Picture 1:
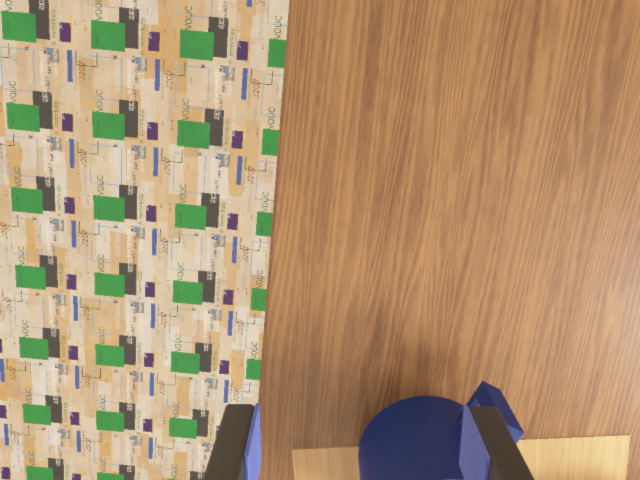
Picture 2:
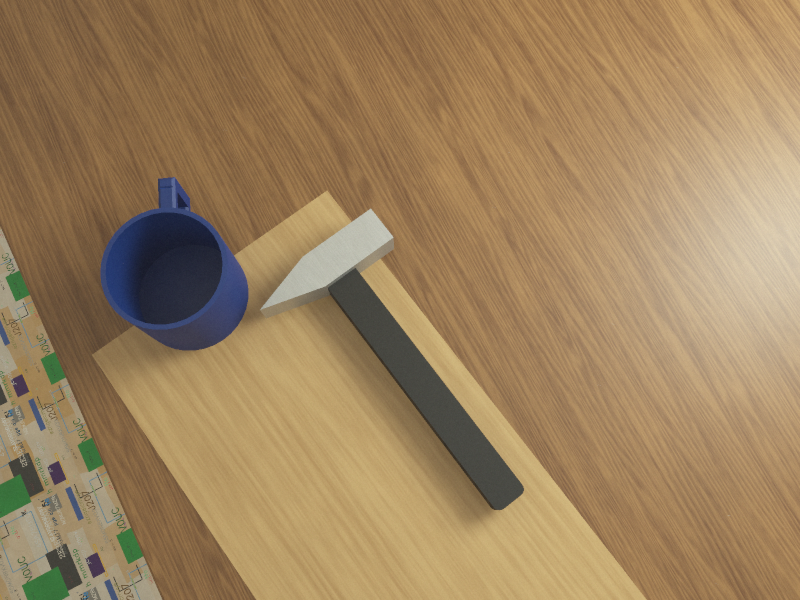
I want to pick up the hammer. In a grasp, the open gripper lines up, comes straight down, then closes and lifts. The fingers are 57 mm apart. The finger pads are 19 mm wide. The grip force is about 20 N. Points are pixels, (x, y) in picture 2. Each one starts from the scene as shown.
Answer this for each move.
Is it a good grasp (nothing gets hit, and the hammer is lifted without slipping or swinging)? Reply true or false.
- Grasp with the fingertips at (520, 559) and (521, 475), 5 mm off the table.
false
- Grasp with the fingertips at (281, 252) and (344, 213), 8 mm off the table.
false
